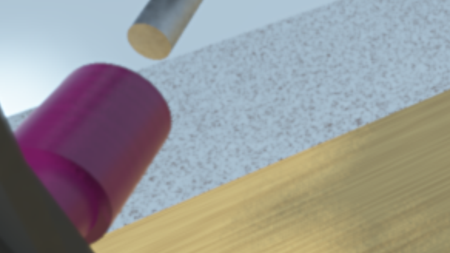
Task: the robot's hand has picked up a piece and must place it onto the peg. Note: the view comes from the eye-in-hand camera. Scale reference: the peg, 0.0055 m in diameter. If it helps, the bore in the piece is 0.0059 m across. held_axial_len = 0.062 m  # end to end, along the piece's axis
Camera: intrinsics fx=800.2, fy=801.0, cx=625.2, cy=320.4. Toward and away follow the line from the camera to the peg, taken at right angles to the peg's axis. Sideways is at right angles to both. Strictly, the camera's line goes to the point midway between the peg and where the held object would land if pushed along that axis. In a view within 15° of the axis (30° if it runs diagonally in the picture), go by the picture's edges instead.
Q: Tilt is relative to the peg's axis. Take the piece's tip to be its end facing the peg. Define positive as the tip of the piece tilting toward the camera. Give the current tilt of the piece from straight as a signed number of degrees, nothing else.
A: -10

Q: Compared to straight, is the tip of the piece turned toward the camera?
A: No

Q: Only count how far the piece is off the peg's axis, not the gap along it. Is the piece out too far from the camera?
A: Yes
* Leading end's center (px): [118, 109]
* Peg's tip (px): [149, 42]
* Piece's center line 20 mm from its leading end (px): [57, 186]
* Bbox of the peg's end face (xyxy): [127, 23, 170, 60]
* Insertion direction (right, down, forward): [-0.05, -0.75, 0.66]
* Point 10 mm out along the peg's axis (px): [122, 81]
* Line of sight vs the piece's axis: 33°
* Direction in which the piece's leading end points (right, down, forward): [-0.15, -0.63, 0.76]
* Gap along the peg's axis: 13 mm
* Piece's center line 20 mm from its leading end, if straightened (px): [52, 210]
